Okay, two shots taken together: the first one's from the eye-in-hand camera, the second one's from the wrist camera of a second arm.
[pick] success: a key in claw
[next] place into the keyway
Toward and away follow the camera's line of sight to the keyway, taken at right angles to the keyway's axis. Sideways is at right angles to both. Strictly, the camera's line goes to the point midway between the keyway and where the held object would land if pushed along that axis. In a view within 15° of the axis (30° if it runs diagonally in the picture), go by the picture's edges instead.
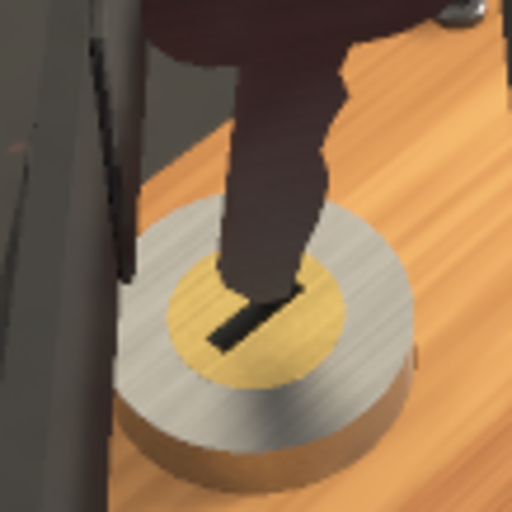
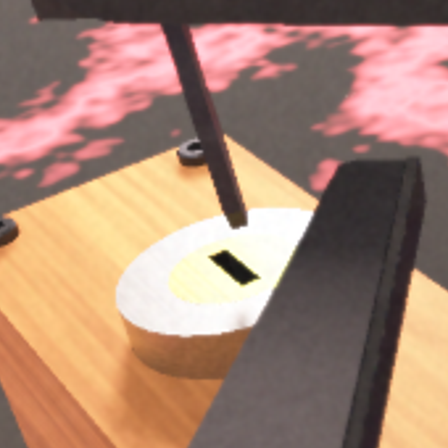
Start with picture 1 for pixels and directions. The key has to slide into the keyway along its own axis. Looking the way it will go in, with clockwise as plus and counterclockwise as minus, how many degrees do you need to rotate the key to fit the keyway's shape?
-23°
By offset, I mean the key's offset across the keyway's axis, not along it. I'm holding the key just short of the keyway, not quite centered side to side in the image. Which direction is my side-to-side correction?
Leftward.
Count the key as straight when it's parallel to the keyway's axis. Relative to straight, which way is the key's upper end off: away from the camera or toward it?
Its upper end is off away from the camera.
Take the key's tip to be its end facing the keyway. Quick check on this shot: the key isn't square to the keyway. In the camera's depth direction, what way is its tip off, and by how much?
Toward the camera, 5°
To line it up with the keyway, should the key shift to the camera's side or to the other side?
the other side
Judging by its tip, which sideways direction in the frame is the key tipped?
Left
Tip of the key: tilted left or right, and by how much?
Left by 8°
